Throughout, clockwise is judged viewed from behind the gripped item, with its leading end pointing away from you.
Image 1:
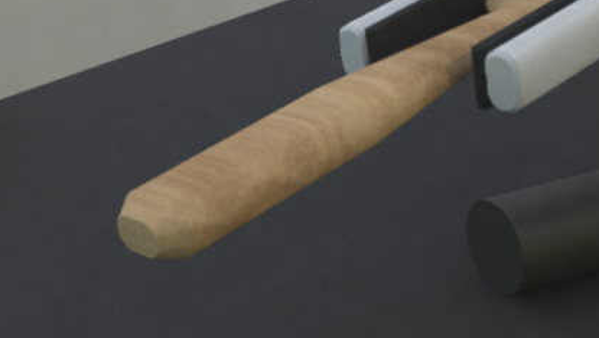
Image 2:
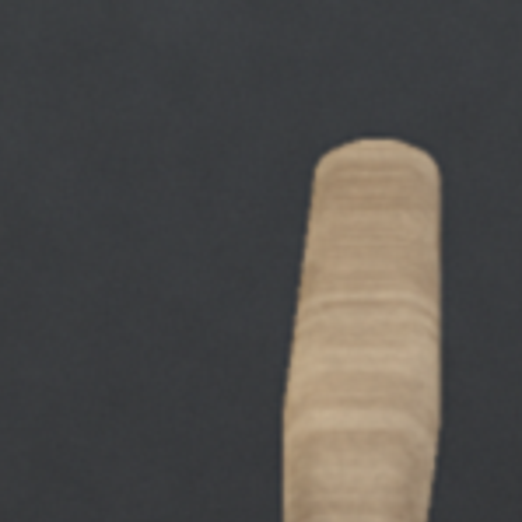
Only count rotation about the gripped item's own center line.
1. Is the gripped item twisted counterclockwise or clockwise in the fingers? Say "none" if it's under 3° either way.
none
